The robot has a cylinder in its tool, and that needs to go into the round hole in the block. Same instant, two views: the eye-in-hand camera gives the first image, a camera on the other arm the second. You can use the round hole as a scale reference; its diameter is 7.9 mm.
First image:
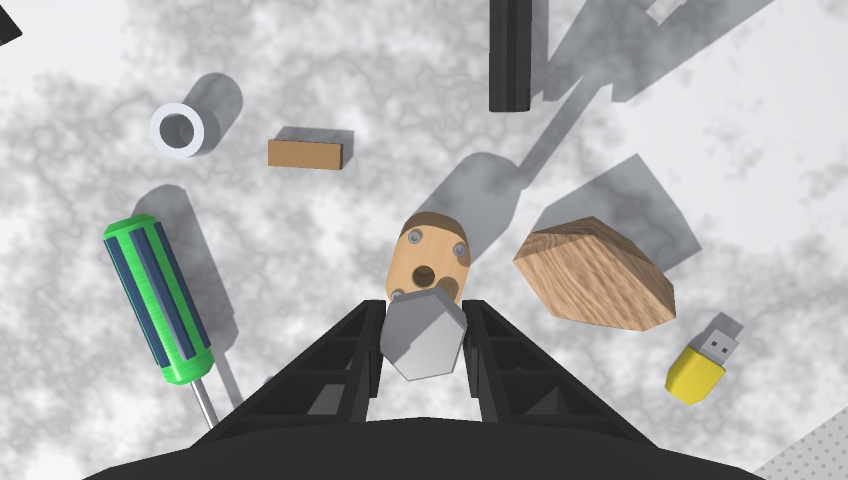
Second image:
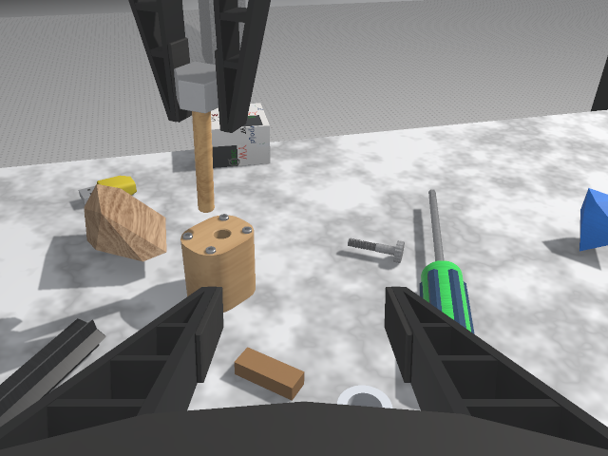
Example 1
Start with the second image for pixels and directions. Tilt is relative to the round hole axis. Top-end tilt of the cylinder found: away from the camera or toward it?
The top end is tilted 8° toward the camera.

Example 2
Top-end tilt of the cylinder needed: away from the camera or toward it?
The top end needs tilting 8° away from the camera.

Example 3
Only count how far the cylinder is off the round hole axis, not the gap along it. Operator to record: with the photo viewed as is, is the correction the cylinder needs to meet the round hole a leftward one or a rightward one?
Rightward

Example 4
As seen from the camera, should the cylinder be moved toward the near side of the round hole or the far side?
near

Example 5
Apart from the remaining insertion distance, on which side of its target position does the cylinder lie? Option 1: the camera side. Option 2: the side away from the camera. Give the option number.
2

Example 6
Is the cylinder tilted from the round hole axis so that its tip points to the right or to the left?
Left

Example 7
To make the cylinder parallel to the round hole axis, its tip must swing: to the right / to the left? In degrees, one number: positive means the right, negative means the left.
2
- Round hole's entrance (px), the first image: x=423, y=276
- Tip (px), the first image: x=447, y=287
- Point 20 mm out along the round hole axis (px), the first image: x=422, y=292
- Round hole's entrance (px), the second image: x=221, y=233
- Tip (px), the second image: x=206, y=207
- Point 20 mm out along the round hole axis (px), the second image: x=219, y=197
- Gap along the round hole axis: 11.7 mm
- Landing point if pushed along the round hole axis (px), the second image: x=208, y=228
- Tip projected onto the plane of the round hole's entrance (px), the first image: x=447, y=278

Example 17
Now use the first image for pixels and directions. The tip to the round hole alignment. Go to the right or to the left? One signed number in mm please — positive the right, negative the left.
-8.3
